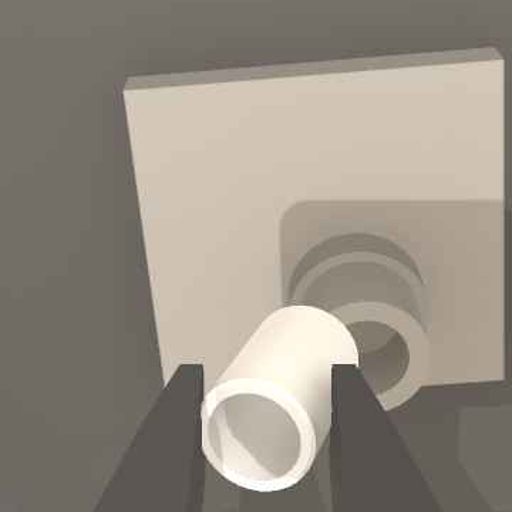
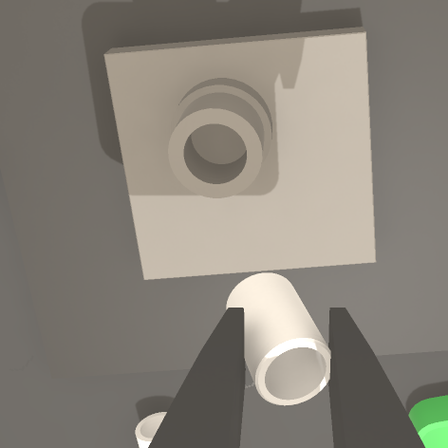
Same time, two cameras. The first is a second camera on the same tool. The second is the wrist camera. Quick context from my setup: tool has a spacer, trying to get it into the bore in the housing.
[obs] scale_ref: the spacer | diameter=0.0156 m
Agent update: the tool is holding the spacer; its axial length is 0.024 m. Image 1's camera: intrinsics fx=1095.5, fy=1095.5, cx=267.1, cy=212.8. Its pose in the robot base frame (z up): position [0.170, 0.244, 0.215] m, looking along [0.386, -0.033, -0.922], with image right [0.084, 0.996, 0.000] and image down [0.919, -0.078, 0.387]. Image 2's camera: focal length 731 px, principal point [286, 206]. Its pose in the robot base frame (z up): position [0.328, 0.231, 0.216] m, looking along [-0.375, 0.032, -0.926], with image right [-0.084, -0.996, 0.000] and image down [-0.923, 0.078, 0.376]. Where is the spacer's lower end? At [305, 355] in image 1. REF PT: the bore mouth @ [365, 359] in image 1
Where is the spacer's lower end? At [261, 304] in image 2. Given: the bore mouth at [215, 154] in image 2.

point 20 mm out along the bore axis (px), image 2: [207, 181]
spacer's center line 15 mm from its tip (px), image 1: [275, 403]
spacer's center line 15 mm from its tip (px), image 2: [281, 344]
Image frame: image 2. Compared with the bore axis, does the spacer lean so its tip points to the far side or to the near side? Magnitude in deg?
1° to the near side
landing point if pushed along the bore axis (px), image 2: [265, 234]
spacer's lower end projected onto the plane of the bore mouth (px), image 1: [298, 249]
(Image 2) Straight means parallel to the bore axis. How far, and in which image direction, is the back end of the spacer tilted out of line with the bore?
18° to the right
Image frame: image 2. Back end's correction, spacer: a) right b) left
b
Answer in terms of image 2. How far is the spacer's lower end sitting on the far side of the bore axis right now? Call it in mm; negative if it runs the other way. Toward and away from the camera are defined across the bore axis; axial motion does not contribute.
20
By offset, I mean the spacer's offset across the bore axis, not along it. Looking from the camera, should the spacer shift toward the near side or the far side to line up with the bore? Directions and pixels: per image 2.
Near side
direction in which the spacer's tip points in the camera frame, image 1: [0.30, -0.30, 0.91]
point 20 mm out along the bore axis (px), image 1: [375, 420]
